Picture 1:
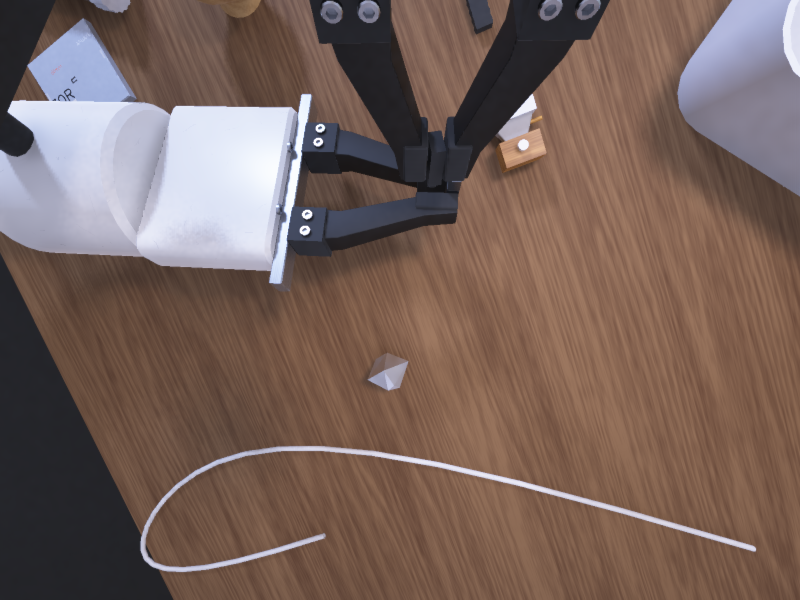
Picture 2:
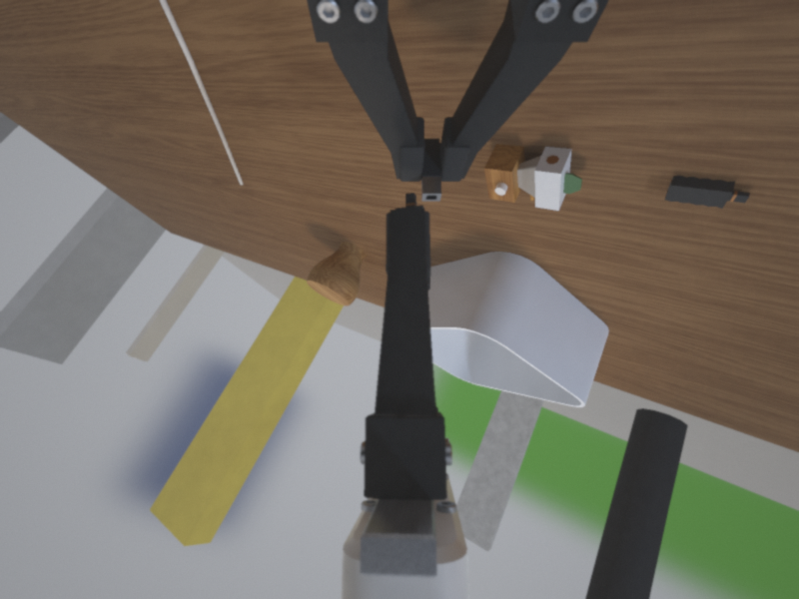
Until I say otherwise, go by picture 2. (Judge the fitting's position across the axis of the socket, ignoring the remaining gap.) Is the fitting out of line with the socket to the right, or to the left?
left
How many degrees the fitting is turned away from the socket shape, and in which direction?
13.6° counterclockwise
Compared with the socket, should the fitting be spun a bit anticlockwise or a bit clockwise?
clockwise
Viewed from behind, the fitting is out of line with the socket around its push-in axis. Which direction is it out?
Counterclockwise
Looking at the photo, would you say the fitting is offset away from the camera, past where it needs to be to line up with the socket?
No
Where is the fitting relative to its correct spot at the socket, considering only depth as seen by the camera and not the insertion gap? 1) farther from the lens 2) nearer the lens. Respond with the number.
2
